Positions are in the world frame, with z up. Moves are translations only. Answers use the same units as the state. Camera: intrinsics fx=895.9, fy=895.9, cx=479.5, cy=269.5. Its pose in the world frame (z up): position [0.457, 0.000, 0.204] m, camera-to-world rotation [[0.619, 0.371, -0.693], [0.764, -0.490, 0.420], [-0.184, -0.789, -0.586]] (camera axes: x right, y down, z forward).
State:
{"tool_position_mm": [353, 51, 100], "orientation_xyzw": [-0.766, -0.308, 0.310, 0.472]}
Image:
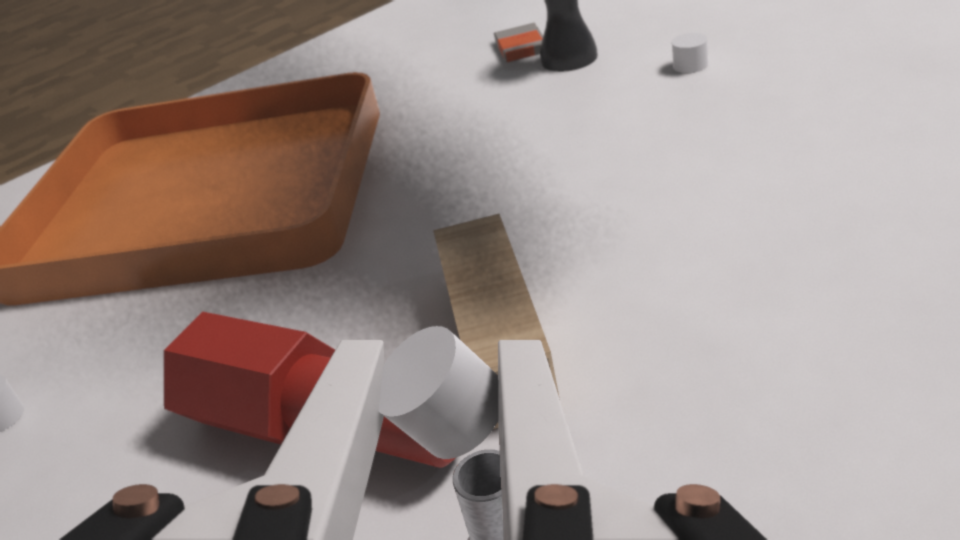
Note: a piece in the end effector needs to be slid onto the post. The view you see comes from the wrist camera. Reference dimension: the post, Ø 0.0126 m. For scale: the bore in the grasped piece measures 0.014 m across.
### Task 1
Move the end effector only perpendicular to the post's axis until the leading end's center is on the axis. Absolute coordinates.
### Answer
[350, 53, 100]
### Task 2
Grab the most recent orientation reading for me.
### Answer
[-0.766, -0.308, 0.310, 0.472]
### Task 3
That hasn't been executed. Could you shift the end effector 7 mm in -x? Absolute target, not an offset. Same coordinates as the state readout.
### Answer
[346, 51, 100]
